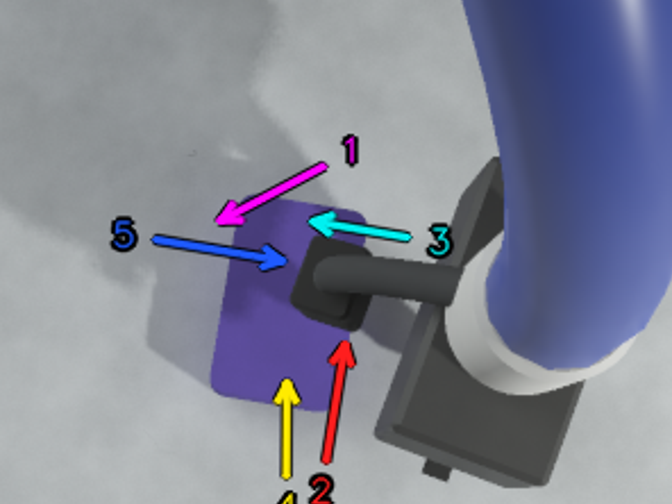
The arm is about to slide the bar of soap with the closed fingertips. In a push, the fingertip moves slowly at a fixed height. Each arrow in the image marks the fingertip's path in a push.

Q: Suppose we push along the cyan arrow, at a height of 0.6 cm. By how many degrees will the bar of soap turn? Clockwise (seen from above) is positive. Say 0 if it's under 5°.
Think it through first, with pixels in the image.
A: The push goes from (407, 237) to (312, 221).
In the image, it goes mostly left.
The center of mass is at (287, 304).
The push's line passes above the center of mass.
Pushing left, above the center of mass, turns it counterclockwise.
Answer: -29
